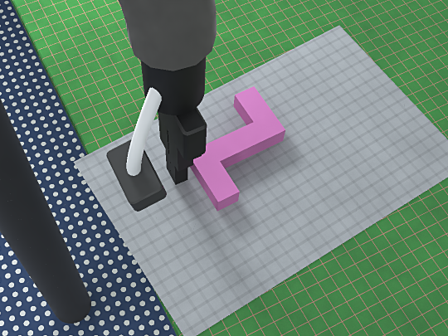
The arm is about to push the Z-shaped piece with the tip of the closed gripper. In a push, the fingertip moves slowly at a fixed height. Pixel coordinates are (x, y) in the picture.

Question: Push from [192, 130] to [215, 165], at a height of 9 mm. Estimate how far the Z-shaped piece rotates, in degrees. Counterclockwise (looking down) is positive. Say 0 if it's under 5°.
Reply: 25
